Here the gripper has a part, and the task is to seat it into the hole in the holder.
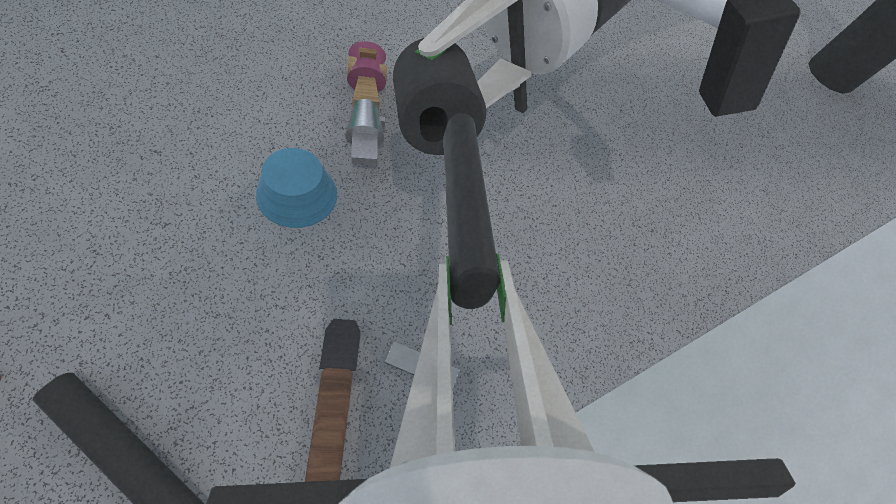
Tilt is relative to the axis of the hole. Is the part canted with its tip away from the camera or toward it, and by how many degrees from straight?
Tip away from the camera, 8°
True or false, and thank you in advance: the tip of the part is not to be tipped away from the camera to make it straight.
True
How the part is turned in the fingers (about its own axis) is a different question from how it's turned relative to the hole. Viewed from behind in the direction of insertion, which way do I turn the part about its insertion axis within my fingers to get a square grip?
Anticlockwise
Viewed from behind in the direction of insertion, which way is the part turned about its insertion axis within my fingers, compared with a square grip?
Clockwise
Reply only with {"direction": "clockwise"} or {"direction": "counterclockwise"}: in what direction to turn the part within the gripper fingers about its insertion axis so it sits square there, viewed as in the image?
{"direction": "counterclockwise"}
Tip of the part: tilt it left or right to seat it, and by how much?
Left by 5°
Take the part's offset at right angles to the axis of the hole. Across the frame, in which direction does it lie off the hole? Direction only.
right
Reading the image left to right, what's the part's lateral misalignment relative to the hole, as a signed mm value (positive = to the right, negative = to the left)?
+12 mm
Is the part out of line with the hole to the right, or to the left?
right
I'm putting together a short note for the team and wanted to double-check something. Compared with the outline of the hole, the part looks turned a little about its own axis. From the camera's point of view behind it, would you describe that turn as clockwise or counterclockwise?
Clockwise
